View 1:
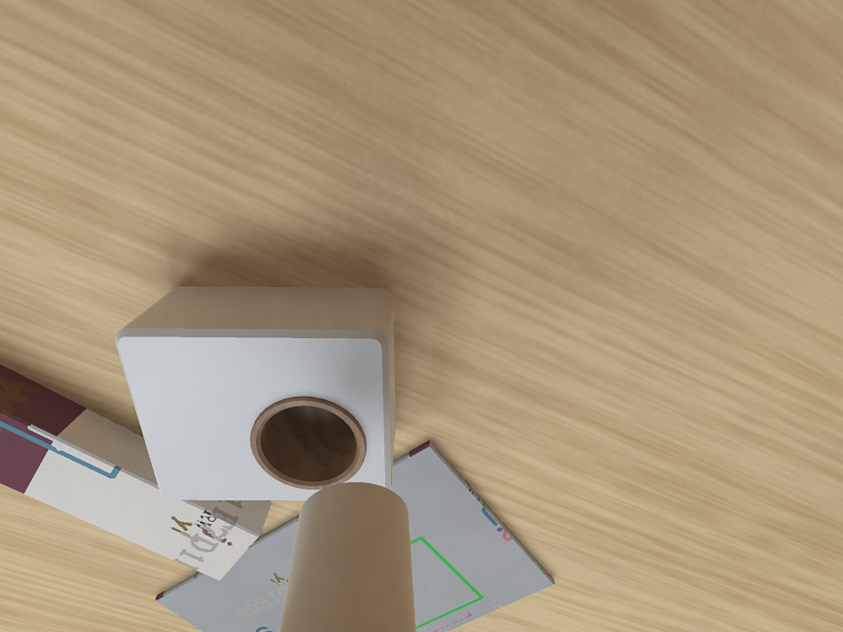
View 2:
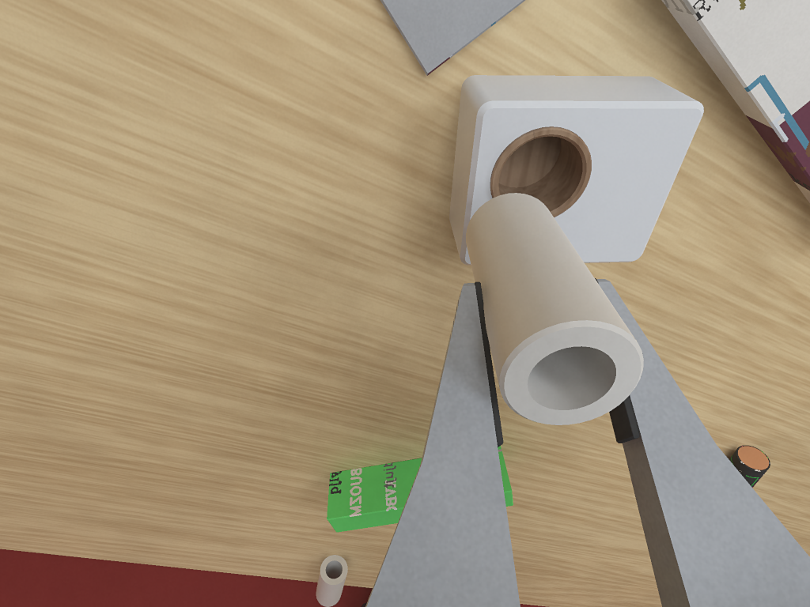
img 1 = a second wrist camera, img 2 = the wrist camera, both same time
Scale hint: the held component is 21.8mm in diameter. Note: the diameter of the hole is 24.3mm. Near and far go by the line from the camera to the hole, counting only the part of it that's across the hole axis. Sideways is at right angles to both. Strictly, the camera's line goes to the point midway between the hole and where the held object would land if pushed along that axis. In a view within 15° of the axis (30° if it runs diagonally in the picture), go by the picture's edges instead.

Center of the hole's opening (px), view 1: [308, 447]
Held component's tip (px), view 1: [354, 518]
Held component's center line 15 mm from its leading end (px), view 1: [350, 595]
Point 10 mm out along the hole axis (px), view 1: [299, 476]
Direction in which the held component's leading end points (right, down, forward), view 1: [-0.08, -0.52, 0.85]
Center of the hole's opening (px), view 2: [541, 179]
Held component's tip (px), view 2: [509, 235]
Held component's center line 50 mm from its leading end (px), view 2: [567, 371]
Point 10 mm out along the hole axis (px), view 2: [552, 195]
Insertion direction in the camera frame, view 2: [-0.06, -0.64, 0.76]
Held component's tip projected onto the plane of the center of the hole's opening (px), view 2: [489, 190]
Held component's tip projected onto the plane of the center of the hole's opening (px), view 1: [366, 437]
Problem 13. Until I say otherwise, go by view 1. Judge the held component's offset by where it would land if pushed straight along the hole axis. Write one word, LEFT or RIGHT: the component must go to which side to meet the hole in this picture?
LEFT
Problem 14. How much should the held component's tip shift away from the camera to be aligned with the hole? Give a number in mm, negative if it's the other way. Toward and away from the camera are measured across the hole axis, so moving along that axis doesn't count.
6.7
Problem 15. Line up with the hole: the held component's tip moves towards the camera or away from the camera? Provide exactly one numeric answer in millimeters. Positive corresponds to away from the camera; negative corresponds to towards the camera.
6.7
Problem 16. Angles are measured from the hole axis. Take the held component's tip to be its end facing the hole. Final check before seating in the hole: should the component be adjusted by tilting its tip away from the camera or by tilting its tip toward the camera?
It should be adjusted by tilting its tip 5° away from the camera.
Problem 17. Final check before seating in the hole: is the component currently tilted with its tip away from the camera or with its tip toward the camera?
It is tilted with its tip 5° toward the camera.
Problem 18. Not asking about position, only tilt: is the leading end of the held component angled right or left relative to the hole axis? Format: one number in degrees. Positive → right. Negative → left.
-6
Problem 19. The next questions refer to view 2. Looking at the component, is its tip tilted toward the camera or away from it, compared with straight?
away
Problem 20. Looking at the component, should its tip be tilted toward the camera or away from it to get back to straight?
toward
